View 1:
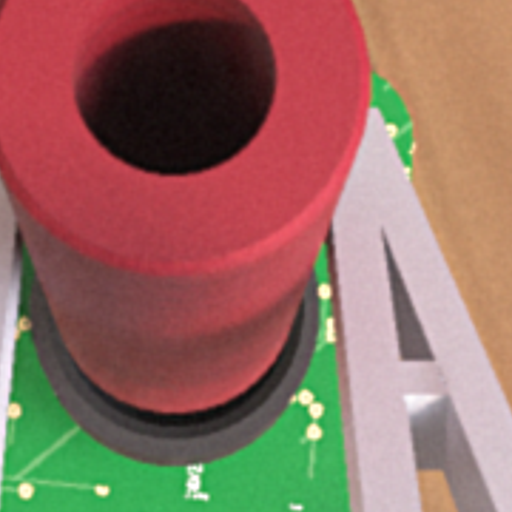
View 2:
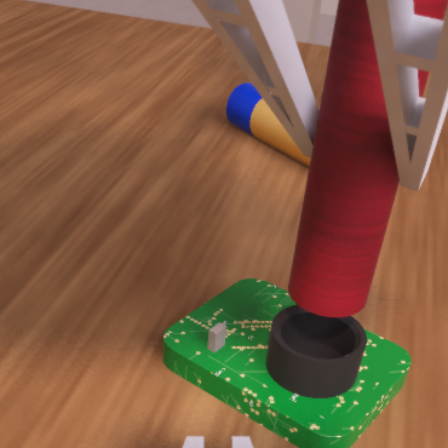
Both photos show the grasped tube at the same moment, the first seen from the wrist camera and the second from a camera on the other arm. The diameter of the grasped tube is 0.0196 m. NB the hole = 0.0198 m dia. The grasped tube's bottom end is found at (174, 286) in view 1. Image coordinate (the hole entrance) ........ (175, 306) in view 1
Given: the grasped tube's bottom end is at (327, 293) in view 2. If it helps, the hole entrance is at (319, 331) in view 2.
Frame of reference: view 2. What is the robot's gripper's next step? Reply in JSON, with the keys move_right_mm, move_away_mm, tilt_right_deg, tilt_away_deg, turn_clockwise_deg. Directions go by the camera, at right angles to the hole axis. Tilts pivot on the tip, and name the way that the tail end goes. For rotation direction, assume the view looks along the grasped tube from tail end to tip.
{"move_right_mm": 0.1, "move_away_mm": 0.0, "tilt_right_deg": 0, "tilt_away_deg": 0, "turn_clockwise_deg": 0}
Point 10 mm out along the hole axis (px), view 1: (175, 289)
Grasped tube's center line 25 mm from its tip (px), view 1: (174, 235)
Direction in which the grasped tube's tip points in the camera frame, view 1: [0.00, 0.34, 0.94]
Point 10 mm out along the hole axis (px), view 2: (326, 300)
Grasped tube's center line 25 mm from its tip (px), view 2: (347, 201)
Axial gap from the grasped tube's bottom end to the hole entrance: 12 mm
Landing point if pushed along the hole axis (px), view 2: (318, 331)
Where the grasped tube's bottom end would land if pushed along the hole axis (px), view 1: (174, 306)
